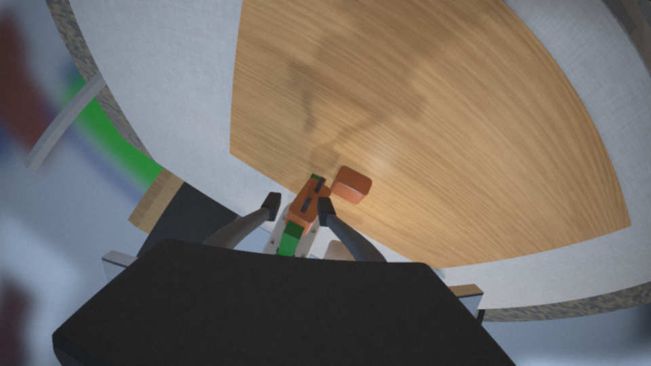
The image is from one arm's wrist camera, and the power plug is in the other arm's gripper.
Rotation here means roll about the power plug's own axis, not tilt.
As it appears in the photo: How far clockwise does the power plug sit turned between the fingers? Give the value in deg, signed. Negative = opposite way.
+7.9
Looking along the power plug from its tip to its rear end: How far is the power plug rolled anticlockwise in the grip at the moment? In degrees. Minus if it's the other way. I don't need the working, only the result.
-7.9
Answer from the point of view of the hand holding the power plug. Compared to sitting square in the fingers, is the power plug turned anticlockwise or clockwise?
Anticlockwise
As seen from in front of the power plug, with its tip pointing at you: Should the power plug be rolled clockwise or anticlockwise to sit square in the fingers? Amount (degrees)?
7.9° anticlockwise
